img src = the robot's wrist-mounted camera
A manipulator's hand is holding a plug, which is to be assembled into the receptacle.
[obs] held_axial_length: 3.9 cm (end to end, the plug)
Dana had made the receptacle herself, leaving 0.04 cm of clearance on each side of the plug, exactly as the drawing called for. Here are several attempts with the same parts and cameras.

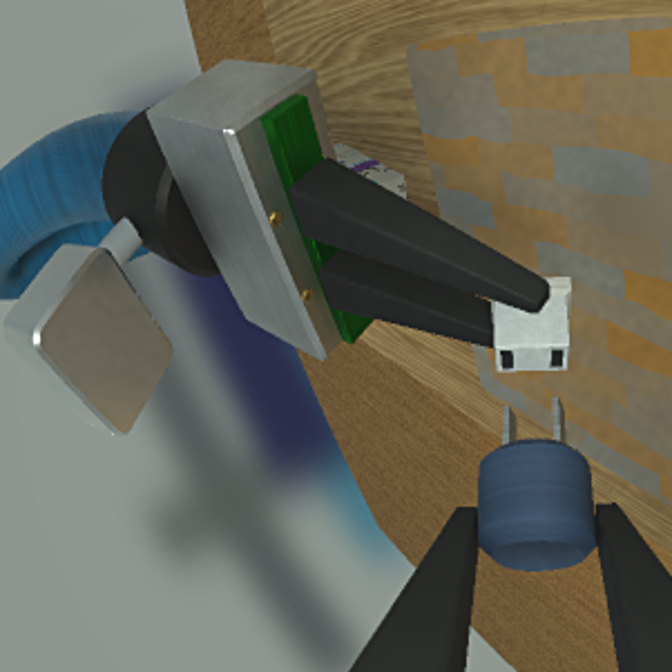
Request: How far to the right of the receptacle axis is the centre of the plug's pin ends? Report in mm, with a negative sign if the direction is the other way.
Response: 0

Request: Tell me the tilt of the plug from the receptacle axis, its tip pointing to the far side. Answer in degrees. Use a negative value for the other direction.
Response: 0

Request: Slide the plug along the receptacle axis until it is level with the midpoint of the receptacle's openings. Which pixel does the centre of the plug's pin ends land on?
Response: (532, 371)

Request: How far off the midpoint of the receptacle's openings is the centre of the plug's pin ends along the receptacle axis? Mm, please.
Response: 11 mm

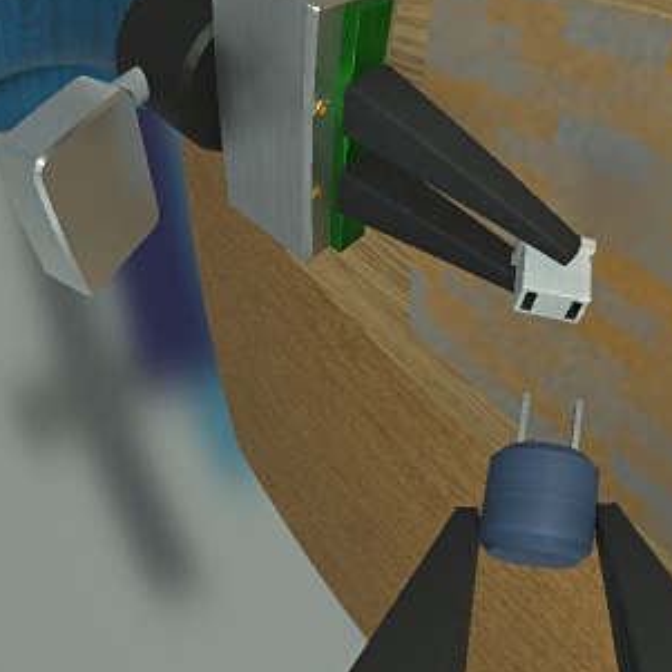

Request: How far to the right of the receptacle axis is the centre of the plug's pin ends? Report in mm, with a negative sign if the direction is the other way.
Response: 1

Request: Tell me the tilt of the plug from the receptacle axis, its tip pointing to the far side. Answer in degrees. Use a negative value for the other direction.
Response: -4

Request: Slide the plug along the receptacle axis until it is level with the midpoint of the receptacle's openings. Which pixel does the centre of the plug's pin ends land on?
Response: (555, 310)

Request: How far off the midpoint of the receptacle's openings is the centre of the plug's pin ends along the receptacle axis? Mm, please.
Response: 28 mm

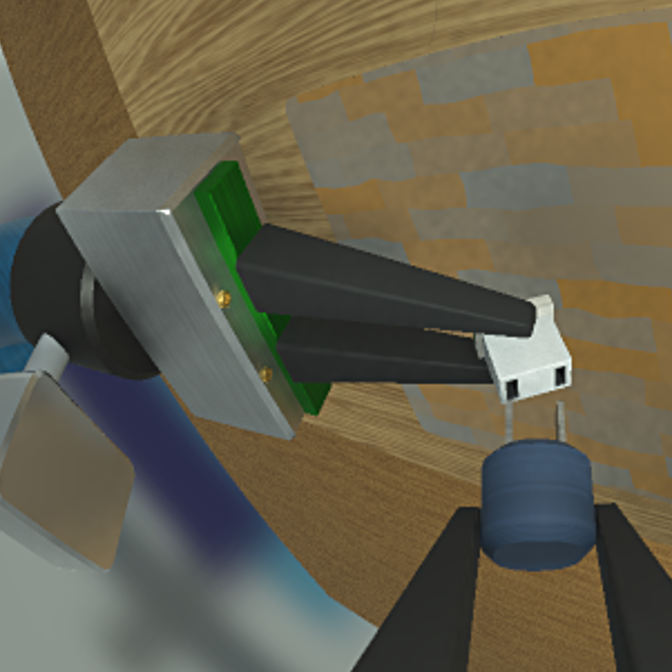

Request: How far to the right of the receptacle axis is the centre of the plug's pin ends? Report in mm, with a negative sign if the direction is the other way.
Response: -3

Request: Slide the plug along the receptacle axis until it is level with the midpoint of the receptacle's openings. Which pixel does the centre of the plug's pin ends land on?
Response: (528, 393)

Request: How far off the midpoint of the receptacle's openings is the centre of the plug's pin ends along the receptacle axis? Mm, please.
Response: 4 mm

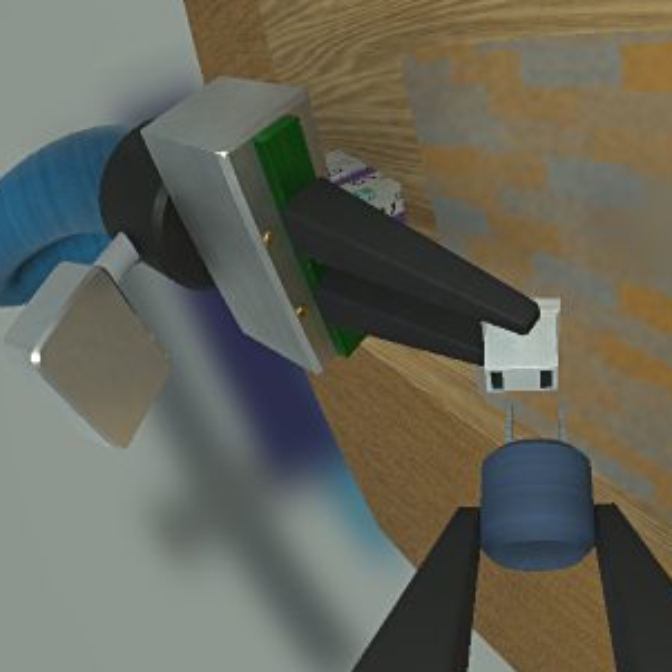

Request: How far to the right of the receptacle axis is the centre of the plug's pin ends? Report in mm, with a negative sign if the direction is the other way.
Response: 3

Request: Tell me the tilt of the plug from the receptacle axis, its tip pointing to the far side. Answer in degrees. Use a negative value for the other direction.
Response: 0

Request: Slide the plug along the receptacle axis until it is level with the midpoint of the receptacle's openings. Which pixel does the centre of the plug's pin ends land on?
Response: (534, 380)

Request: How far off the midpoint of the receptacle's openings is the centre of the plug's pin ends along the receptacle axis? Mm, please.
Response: 8 mm

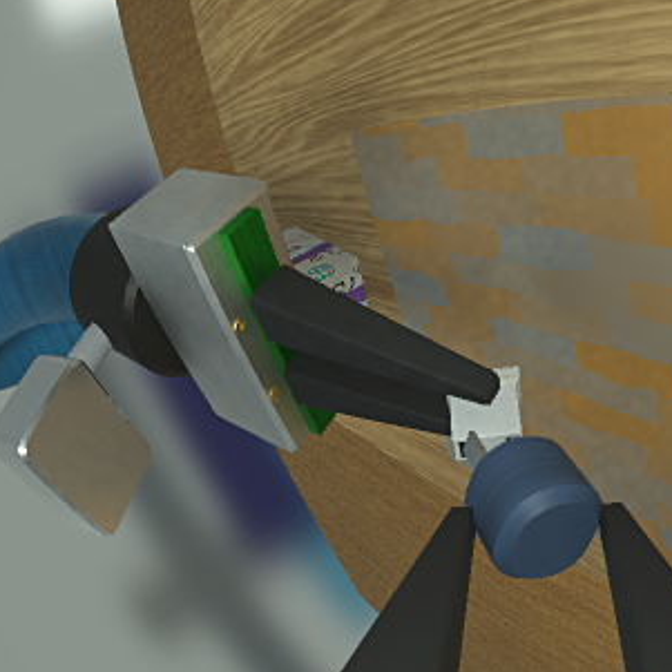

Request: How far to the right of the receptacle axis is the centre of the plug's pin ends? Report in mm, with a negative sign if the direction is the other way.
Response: 0

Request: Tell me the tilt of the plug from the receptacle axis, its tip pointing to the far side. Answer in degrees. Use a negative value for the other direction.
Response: 17

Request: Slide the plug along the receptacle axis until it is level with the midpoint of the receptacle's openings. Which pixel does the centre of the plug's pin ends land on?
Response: (489, 435)

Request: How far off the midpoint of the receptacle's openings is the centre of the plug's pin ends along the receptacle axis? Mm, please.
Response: 2 mm
